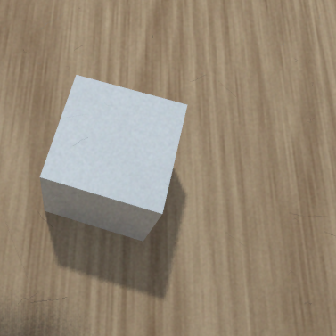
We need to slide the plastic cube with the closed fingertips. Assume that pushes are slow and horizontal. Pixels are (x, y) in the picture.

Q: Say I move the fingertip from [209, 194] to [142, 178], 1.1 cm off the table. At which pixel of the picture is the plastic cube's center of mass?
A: [111, 161]

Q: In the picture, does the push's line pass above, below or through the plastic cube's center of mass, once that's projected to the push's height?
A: Through it

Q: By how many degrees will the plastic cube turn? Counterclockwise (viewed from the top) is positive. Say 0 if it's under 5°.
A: 0
